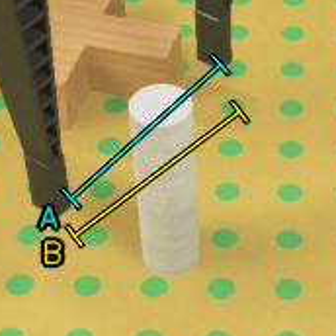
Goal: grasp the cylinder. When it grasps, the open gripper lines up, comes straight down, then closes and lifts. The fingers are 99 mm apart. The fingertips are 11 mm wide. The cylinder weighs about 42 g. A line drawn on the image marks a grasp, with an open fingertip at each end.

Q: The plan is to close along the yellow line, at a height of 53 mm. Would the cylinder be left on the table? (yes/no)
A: no
